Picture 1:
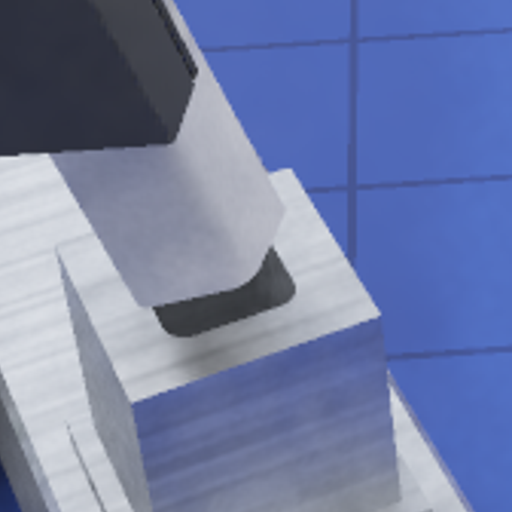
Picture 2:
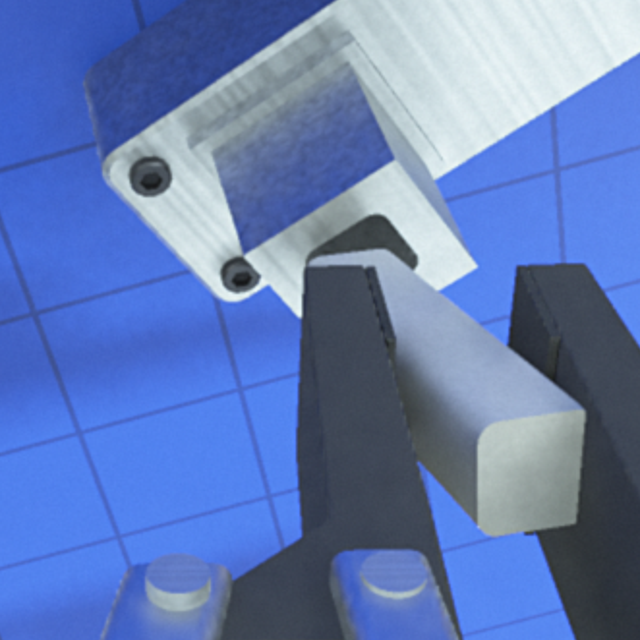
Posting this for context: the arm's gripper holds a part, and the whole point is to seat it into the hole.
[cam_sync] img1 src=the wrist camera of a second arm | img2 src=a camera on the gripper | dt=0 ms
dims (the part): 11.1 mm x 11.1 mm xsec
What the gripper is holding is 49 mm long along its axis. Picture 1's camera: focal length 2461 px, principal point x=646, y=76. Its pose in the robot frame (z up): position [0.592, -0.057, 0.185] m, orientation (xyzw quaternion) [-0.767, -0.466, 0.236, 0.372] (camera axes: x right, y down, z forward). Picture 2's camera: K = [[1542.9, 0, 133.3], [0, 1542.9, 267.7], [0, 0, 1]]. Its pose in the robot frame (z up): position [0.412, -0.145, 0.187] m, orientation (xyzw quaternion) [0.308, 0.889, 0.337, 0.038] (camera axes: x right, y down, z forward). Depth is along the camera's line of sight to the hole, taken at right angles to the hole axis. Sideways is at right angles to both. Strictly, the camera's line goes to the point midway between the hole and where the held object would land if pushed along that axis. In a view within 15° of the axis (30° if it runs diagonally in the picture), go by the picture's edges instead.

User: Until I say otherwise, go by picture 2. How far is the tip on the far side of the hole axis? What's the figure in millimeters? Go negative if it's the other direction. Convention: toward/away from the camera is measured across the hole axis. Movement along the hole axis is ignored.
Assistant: 0.1

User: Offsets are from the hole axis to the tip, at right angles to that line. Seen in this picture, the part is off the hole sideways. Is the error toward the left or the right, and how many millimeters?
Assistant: Toward the left, 2.9 mm

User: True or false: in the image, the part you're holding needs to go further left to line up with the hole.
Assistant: False
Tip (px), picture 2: x=350, y=297
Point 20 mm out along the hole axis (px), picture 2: x=408, y=374
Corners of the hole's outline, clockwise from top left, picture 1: x=127, y=259, x=256, y=217, x=303, y=298, x=170, y=344
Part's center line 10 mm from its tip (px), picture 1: x=155, y=155
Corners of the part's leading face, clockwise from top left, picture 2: x=304, y=258, x=395, y=247, x=396, y=335, x=306, y=347
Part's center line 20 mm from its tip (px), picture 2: x=413, y=357
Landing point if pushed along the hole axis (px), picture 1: x=219, y=301

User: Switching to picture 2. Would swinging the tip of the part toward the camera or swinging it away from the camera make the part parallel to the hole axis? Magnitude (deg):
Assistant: 18.1° toward

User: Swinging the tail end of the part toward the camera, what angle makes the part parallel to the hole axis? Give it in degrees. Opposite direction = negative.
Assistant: -18.1
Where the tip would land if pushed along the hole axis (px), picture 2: x=340, y=271
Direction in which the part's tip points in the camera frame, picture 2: [-0.20, -0.30, 0.93]

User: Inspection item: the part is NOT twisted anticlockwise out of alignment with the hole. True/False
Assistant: True
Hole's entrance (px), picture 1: x=214, y=278
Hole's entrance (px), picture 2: x=362, y=261
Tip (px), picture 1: x=211, y=255

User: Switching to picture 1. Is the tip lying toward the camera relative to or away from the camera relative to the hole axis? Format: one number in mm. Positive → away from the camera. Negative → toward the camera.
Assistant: -2.9

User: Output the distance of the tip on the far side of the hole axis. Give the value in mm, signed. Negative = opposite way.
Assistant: -2.9
